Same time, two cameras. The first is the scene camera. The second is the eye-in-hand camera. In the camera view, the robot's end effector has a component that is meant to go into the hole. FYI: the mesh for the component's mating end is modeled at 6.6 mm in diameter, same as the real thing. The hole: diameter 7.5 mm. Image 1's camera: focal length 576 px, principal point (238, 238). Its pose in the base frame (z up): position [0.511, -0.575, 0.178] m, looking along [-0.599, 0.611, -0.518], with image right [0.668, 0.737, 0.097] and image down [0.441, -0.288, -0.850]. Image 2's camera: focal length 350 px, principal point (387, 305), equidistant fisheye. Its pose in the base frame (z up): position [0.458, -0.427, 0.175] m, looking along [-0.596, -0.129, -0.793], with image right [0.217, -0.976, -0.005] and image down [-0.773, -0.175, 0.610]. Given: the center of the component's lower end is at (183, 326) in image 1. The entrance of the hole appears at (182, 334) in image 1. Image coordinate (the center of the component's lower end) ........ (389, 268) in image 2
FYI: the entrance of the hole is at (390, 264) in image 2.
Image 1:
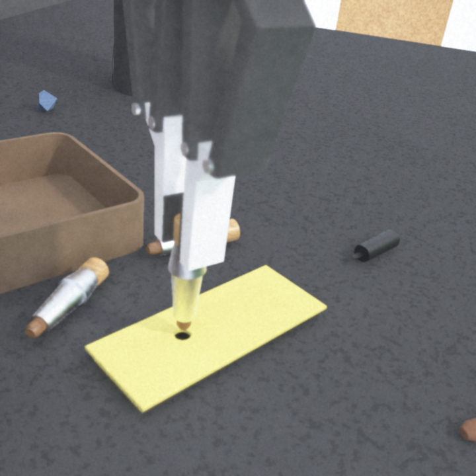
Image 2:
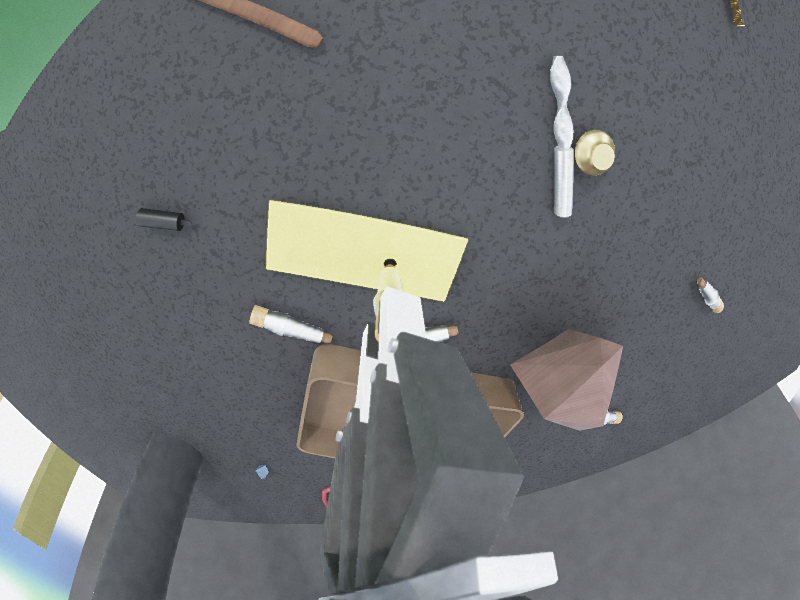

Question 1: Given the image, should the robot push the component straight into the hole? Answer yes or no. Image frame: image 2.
Yes. It's lined up and straight, so guide it straight in.
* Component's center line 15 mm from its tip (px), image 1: (185, 299)
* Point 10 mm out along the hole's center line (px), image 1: (183, 316)
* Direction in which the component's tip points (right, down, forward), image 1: [-0.10, 0.85, 0.52]
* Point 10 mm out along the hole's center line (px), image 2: (390, 273)
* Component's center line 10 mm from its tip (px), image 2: (389, 277)
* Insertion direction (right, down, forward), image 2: [0.01, -0.61, 0.79]
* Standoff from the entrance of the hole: 4.1 mm
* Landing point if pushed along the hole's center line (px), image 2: (389, 264)
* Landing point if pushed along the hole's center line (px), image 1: (183, 333)
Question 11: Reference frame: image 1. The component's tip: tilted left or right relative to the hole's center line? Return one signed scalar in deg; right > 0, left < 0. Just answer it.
-0.1
